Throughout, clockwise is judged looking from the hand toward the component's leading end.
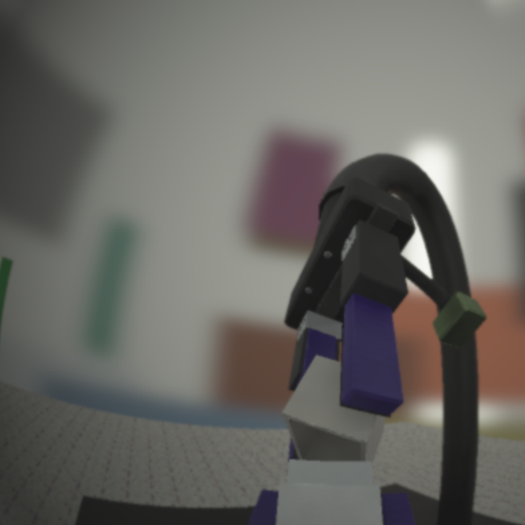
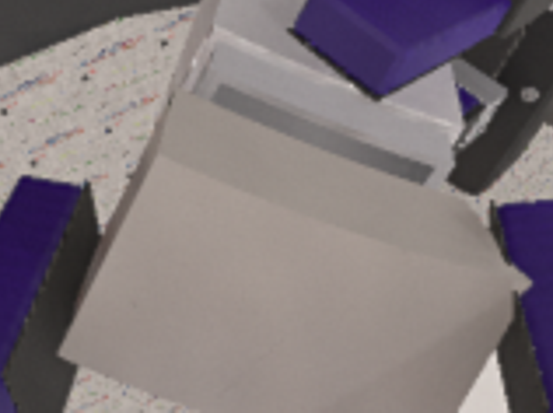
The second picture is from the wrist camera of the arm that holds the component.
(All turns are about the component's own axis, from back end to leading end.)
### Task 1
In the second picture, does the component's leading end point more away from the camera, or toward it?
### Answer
Away
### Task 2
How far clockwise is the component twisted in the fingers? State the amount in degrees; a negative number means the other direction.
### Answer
25
